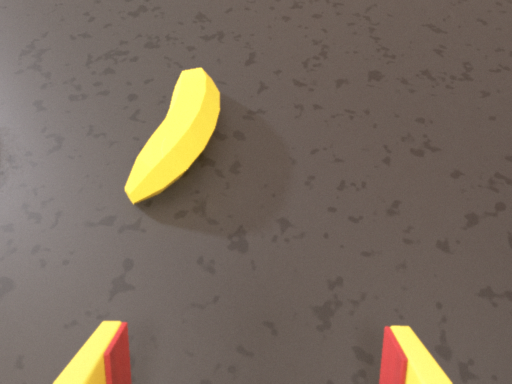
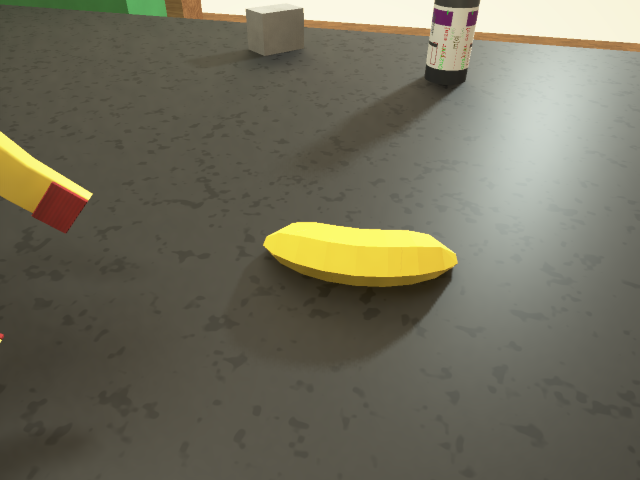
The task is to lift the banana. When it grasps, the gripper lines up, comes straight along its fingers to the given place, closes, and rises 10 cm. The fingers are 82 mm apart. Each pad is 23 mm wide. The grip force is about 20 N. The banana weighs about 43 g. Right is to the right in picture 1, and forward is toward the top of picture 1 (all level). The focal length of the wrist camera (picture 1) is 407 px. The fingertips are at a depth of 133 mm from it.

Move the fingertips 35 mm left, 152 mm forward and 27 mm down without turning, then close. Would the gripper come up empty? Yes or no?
No
